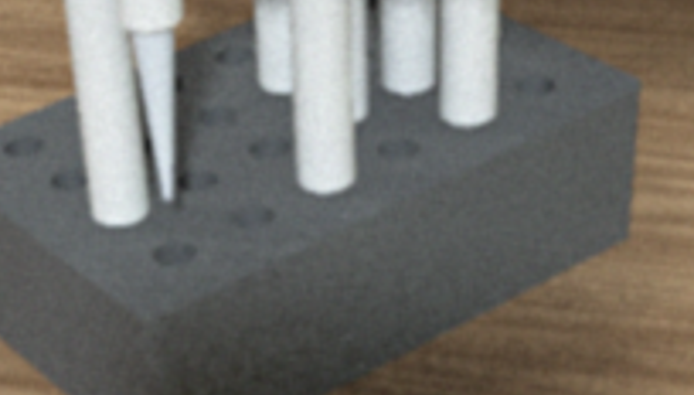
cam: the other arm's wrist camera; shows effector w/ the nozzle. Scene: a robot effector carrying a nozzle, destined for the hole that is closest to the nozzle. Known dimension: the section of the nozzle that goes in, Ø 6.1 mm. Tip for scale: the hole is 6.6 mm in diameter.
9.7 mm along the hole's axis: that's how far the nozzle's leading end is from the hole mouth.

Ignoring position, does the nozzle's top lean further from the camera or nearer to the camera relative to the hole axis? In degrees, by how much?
0°
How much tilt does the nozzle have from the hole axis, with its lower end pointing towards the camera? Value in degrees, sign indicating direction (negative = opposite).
0
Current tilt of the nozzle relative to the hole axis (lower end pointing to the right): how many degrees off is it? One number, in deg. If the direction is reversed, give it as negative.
0
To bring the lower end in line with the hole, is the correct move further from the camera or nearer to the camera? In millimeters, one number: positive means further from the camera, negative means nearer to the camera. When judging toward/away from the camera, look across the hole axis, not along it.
0.0
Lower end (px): (168, 196)
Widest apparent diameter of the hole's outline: 44 px
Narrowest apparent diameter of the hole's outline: 24 px
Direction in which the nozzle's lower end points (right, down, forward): [0.10, 0.76, 0.64]
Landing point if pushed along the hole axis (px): (173, 253)
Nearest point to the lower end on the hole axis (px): (169, 196)
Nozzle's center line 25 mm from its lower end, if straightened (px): (152, 38)
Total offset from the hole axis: 0.2 mm
